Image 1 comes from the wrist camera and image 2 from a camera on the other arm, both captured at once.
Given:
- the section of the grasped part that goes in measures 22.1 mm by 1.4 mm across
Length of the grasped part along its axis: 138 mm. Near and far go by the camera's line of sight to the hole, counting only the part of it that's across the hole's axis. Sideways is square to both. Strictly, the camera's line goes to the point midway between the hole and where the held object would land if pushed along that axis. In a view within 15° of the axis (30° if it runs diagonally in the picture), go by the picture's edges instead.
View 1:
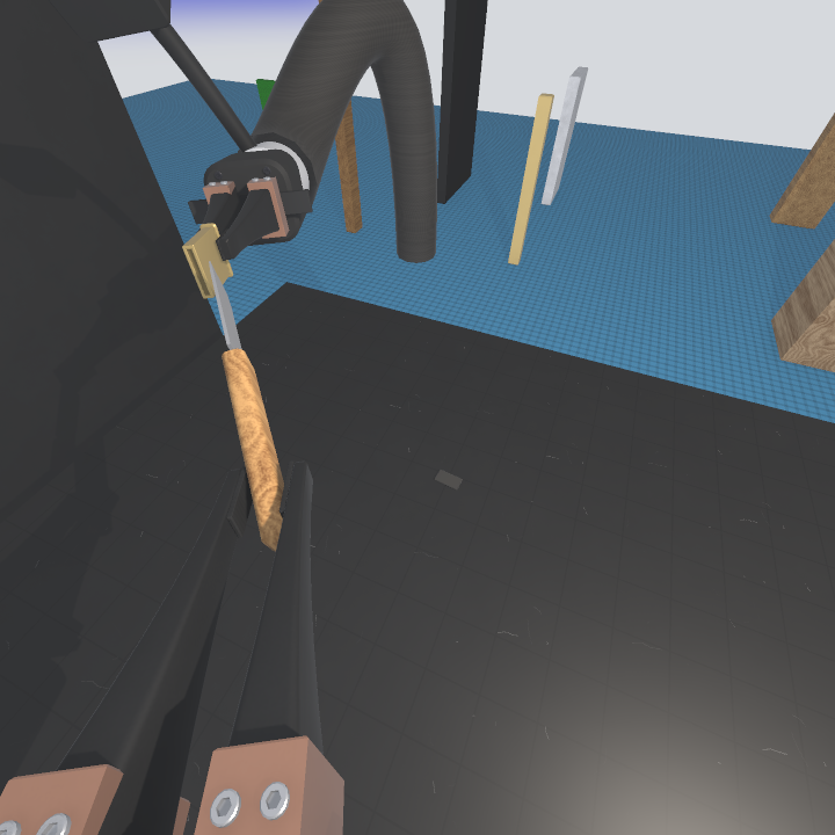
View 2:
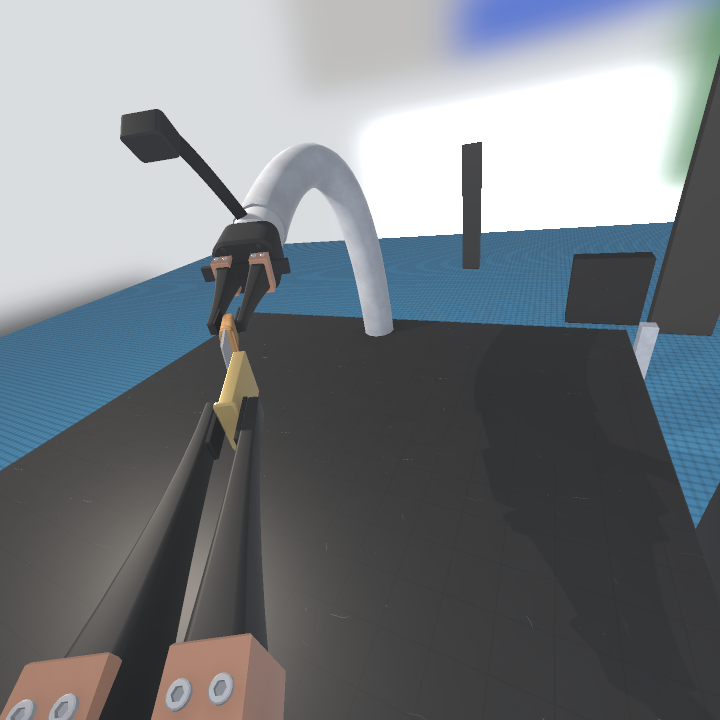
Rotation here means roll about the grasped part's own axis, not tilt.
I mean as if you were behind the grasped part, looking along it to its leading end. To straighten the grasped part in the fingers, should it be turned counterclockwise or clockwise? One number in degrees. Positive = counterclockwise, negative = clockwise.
3
